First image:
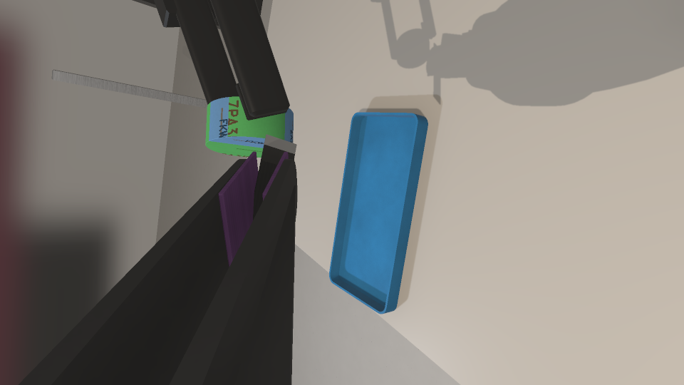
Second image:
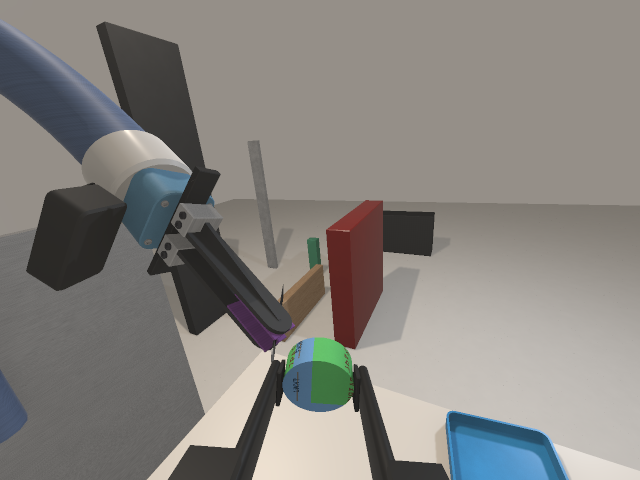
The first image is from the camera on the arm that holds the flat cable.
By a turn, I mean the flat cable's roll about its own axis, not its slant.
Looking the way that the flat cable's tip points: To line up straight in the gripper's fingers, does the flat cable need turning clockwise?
No
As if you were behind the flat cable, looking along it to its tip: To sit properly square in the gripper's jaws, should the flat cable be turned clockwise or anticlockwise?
Anticlockwise
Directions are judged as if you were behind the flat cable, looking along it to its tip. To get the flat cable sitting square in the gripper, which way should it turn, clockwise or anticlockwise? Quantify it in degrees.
Anticlockwise, 30°
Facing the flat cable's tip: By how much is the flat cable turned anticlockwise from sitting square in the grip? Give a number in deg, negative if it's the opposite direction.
30
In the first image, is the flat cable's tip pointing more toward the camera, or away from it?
Away
